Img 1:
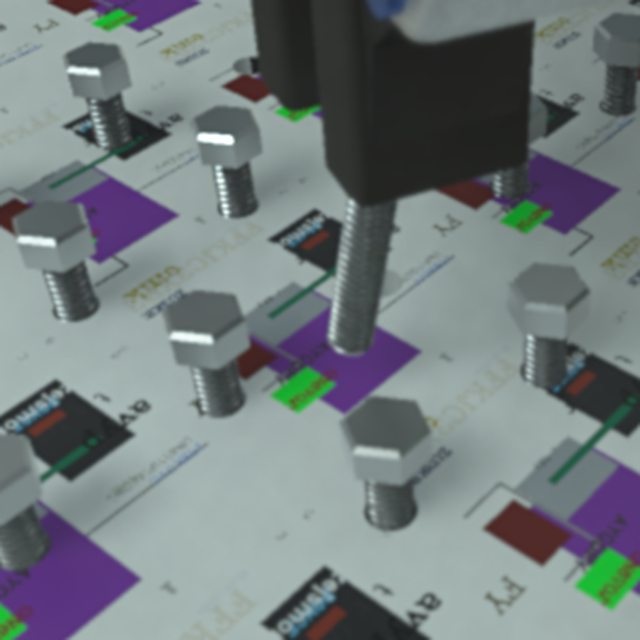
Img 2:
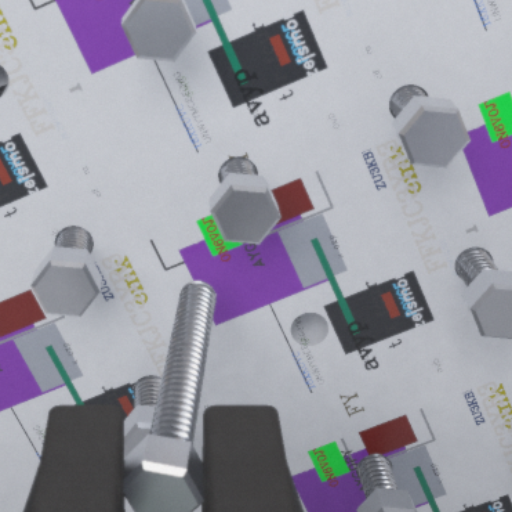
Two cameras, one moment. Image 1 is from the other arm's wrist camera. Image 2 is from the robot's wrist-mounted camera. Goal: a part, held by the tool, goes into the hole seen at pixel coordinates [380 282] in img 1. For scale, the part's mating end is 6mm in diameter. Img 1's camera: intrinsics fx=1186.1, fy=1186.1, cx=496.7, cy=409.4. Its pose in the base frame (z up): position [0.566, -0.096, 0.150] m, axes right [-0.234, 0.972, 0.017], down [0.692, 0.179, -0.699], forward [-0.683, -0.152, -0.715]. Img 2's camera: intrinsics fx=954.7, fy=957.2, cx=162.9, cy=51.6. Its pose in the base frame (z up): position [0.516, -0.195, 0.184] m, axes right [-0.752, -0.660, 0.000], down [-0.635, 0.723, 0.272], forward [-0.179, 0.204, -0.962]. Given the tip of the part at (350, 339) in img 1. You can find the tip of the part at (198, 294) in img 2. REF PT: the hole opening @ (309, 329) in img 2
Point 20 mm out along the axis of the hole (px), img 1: (372, 169)
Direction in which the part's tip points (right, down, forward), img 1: [-0.20, 0.63, 0.75]
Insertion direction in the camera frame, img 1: [-0.02, 0.70, 0.71]
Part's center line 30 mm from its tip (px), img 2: (171, 435)
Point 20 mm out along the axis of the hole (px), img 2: (328, 401)
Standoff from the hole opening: 9.8 mm
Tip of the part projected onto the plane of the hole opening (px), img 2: (196, 265)
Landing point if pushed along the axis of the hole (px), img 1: (355, 393)
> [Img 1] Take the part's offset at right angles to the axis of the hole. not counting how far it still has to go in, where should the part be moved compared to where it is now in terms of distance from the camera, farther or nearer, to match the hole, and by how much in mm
farther, 22.9 mm
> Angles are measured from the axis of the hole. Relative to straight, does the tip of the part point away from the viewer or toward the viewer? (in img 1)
away
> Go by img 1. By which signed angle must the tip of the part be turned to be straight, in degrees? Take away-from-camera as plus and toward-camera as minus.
-6°
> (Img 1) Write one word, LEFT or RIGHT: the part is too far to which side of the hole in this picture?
LEFT
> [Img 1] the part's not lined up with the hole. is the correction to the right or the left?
to the right
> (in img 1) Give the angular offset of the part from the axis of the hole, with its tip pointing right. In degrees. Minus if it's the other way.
-10
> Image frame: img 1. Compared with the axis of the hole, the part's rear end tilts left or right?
Right
